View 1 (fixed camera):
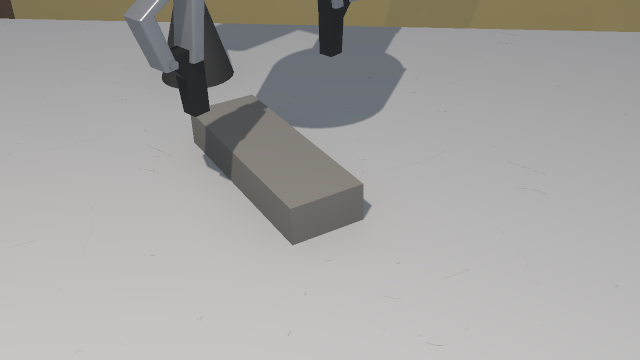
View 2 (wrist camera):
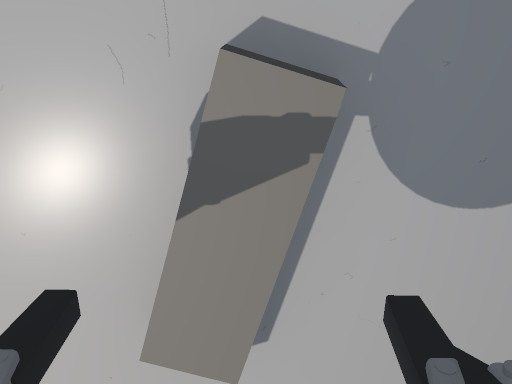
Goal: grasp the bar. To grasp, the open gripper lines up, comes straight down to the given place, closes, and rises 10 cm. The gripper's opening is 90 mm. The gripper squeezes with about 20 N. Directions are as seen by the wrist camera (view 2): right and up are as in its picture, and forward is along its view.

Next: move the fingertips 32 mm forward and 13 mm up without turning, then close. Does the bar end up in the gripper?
No.
